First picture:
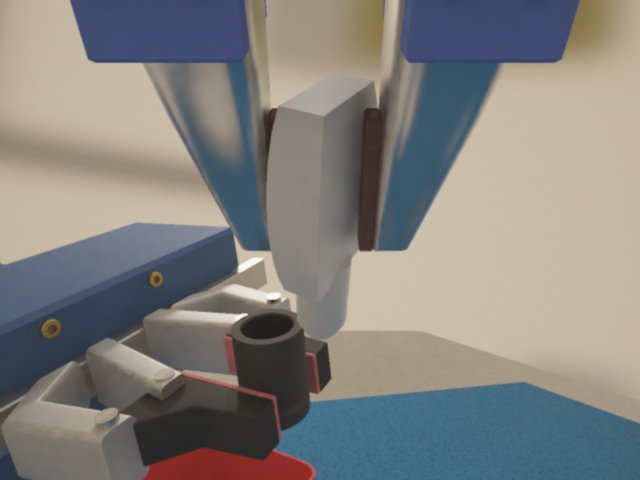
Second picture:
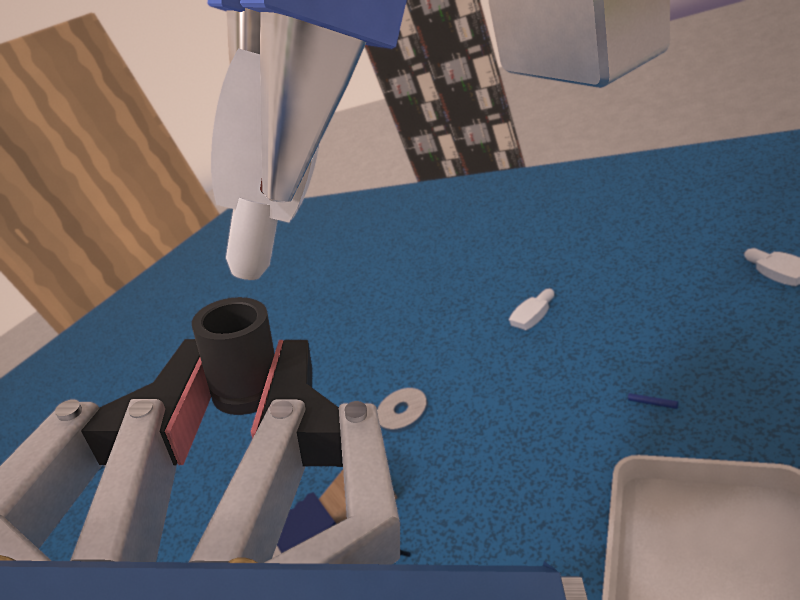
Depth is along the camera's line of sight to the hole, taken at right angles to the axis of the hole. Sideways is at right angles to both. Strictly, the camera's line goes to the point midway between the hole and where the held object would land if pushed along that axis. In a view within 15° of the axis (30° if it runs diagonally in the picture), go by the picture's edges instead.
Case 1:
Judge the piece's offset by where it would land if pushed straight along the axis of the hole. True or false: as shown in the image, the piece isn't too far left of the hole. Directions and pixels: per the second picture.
True
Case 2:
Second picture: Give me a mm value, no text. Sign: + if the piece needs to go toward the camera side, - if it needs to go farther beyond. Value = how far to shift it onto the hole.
13.2
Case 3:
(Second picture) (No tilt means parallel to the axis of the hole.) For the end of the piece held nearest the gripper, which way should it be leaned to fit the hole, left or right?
left
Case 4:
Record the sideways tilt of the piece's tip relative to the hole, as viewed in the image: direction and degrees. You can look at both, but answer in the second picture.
Left, 19°
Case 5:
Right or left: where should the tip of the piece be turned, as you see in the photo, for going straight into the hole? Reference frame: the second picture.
right
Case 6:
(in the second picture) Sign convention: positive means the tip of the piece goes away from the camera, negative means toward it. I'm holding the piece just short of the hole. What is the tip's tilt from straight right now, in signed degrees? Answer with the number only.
-8
